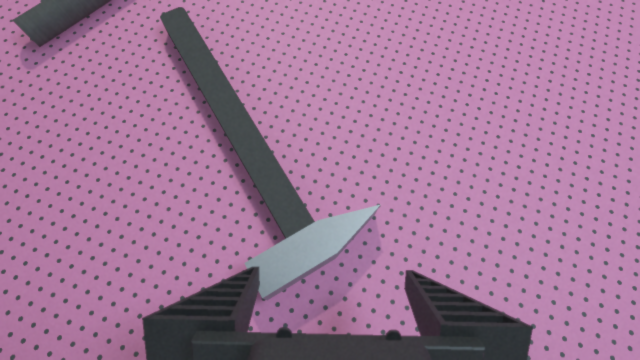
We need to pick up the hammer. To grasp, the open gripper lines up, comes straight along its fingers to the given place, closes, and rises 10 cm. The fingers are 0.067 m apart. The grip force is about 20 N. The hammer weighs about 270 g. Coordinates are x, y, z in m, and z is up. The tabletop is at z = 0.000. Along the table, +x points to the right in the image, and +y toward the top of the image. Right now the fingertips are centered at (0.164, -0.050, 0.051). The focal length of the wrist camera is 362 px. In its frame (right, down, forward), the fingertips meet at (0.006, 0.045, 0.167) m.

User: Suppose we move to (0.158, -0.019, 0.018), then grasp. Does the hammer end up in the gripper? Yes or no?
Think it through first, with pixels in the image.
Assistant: Open fingertips: (259, 227) and (375, 230)
Their height above the table: 0.018 m
Way in: clear.
The fingers overlap it by 0.008 m from their tips.
They meet a corner or a slope.
That's too steep for friction to hold.
Answer: No
